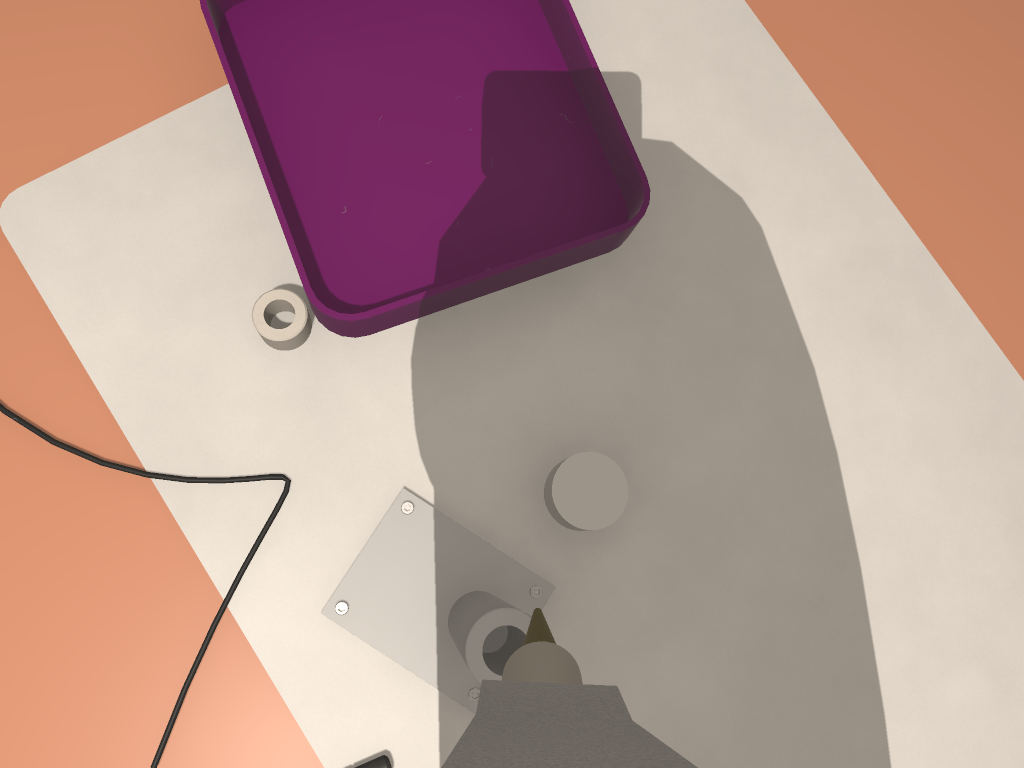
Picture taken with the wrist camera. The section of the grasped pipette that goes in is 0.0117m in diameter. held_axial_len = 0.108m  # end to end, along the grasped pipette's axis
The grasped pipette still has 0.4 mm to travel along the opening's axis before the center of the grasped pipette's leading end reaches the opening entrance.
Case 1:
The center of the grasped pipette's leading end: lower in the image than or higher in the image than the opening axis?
Higher
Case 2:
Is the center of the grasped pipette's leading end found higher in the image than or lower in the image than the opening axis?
Higher
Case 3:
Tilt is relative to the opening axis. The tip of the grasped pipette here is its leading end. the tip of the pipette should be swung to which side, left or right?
left
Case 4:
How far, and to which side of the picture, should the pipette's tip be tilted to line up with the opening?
8° to the left
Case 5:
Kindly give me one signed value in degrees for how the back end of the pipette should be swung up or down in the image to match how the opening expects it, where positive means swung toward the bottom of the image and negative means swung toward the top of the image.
-12°
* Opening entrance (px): (506, 650)
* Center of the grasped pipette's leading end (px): (537, 612)
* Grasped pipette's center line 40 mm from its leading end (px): (540, 662)
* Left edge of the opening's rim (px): (482, 651)
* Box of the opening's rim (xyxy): [482, 625, 530, 676]
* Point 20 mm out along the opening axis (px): (516, 660)
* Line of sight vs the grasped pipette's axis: 16°
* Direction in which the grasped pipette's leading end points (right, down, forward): [0.02, 0.00, 1.00]
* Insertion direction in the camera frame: [-0.12, 0.20, 0.97]
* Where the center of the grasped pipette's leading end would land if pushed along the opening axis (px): (537, 611)
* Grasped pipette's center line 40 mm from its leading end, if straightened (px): (566, 625)
